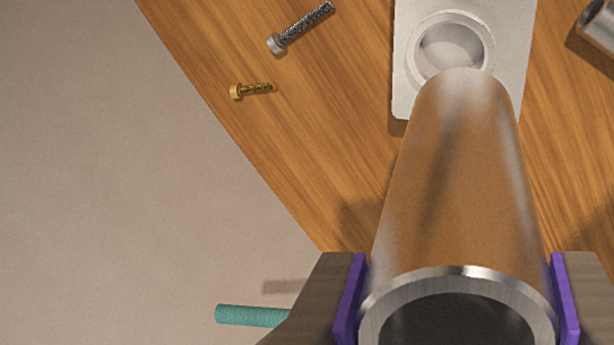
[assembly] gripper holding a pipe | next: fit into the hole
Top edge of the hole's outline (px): [450, 23]
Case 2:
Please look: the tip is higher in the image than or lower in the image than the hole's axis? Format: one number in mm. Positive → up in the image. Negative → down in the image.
+0.6
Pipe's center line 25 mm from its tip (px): [462, 144]
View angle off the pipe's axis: 21°
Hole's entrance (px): [451, 55]
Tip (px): [463, 114]
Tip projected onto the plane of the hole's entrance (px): [465, 54]
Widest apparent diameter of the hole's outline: 67 px
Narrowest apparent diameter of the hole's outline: 62 px
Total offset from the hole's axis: 7.2 mm
